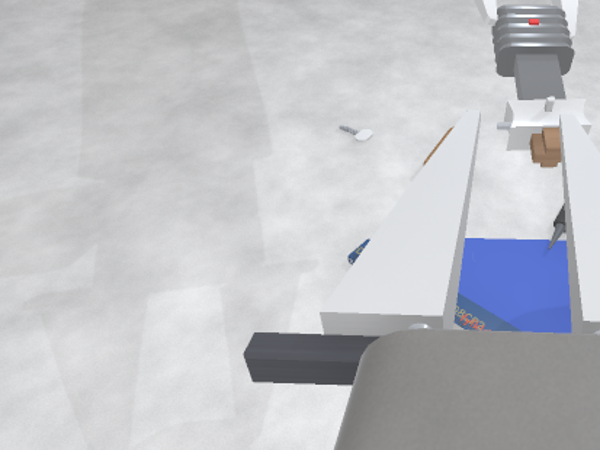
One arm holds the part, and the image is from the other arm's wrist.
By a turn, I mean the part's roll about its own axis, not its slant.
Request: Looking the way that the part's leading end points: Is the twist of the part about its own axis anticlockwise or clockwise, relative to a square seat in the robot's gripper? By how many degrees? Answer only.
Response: Clockwise, 16°
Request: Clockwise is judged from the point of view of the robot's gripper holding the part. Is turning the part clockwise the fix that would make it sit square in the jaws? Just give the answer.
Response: No
